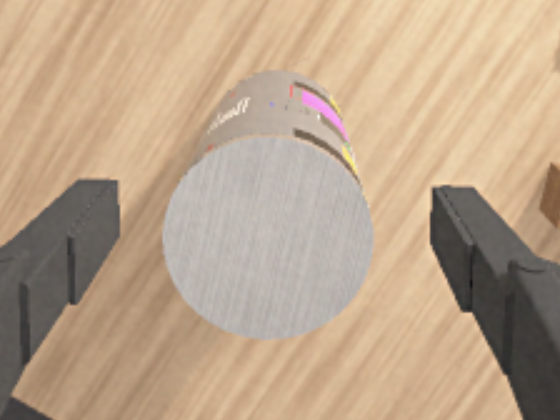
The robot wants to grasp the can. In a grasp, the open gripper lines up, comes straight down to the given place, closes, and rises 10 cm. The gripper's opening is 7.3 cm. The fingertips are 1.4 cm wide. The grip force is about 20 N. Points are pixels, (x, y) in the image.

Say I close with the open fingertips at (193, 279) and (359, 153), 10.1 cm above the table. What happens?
It's held firmly, and lifts cleanly.
